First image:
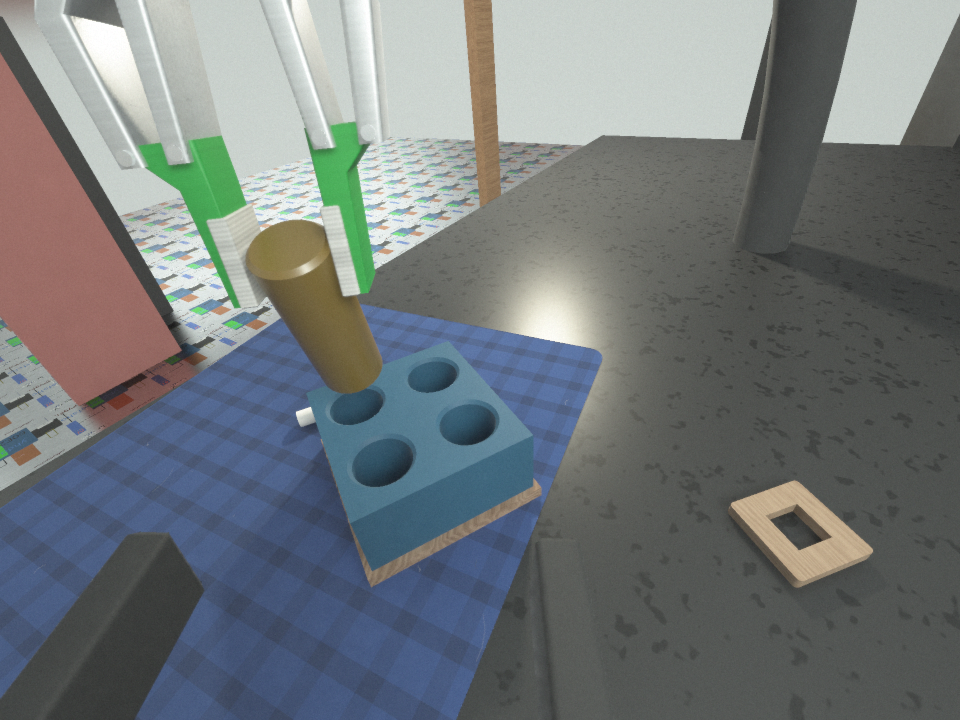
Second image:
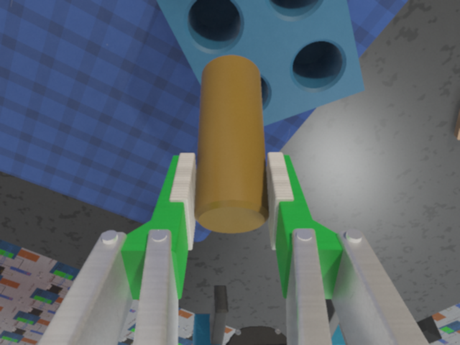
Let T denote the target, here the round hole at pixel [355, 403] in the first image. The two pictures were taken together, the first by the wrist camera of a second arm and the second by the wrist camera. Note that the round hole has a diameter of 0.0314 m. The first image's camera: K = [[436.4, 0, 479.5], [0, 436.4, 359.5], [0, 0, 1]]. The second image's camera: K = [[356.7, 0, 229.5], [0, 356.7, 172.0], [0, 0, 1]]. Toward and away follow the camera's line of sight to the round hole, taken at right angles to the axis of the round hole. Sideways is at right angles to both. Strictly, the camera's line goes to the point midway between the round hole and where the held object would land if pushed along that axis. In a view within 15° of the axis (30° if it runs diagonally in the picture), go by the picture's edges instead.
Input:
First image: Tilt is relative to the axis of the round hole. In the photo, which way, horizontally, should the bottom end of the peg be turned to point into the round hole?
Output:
Left
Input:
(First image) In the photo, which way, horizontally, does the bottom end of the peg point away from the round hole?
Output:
Right
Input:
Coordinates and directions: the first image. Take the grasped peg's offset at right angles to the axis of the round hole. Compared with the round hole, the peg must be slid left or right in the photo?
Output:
Left
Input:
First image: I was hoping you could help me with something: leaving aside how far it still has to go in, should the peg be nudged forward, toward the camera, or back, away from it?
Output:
back
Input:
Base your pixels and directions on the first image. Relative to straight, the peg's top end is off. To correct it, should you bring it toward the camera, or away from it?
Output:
away
